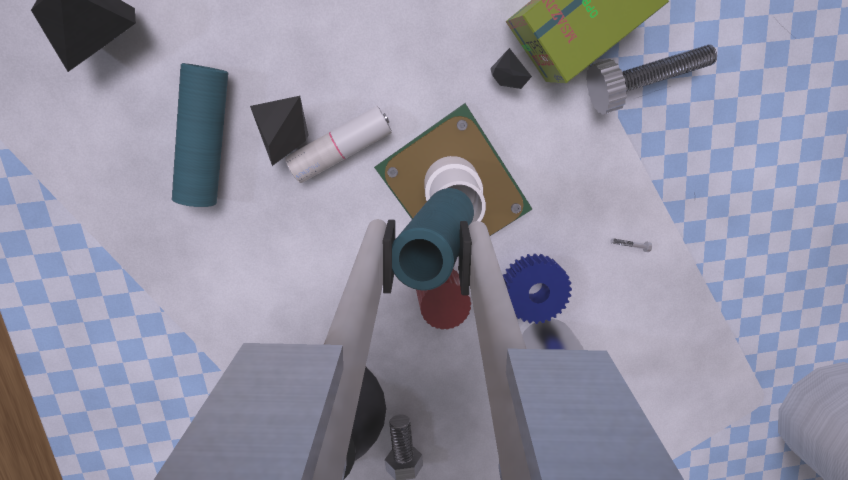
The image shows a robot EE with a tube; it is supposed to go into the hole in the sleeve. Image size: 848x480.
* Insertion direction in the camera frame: [-0.03, -0.34, 0.94]
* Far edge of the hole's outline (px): [464, 228]
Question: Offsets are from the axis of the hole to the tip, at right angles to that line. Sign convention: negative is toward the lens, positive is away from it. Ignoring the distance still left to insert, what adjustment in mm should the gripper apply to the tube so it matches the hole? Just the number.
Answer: 3.3
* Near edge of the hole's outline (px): [452, 185]
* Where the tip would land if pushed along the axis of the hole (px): [447, 202]
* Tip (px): [449, 211]
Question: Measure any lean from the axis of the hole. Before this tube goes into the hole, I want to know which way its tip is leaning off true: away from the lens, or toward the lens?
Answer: Away from the lens
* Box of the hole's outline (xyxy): [435, 184, 482, 229]
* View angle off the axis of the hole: 18°
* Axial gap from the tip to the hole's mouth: 12.8 mm
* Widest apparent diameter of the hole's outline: 47 px
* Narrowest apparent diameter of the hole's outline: 45 px
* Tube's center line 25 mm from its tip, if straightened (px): [454, 233]
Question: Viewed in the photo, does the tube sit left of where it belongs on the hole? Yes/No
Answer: Yes
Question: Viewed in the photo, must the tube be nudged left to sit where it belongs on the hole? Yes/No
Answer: No
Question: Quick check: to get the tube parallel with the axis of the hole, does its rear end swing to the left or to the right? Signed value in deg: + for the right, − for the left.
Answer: 11
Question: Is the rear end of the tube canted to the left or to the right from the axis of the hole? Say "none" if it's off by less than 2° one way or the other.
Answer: Left
